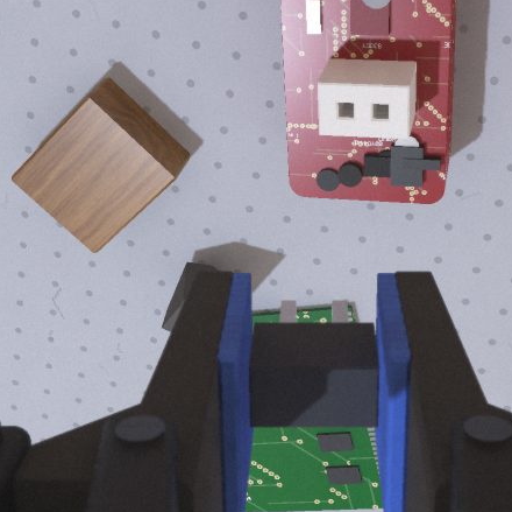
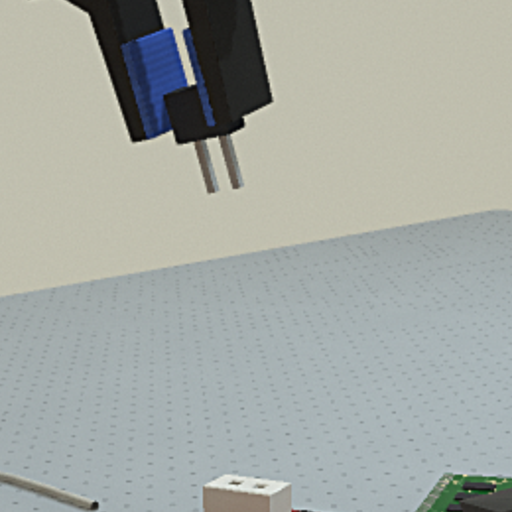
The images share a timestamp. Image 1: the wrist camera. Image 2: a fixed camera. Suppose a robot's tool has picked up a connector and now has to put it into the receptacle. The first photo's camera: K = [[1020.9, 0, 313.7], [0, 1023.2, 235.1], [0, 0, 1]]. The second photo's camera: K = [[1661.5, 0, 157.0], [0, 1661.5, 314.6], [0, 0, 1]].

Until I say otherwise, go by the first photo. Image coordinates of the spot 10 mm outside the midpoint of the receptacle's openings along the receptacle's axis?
(356, 129)

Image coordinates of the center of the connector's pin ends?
(314, 307)

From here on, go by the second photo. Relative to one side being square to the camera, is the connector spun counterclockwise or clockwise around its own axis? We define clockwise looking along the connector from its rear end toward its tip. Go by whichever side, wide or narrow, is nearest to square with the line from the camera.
clockwise

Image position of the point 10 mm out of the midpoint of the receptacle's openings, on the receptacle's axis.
(246, 448)

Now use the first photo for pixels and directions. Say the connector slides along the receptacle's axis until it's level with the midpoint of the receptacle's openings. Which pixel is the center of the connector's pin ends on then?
(379, 108)

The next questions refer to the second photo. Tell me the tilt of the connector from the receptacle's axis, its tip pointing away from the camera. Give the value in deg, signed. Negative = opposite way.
3

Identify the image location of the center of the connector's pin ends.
(226, 189)

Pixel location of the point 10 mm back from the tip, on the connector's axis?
(216, 154)

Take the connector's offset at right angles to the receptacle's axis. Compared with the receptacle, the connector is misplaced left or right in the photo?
Left

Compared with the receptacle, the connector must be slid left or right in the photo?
Right

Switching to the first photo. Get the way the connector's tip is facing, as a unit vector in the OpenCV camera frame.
[0.00, -0.34, 0.94]

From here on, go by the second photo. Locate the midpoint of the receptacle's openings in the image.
(246, 483)

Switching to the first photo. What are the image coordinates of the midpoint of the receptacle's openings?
(363, 111)

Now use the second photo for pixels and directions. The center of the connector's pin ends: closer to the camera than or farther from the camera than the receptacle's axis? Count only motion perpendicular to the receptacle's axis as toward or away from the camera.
farther

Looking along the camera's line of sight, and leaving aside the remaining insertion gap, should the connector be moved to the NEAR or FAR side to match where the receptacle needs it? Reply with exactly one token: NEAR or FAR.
NEAR

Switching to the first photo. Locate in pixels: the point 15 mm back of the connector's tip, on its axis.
(314, 349)

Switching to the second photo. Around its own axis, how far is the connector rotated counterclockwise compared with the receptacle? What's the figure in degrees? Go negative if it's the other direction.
-1

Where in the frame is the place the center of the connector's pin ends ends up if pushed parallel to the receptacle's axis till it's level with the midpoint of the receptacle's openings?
(233, 483)

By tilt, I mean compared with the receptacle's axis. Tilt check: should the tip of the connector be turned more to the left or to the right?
left

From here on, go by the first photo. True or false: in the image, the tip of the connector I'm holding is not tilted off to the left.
False

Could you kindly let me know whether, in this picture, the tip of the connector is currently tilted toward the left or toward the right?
The tip is tilted toward the left.
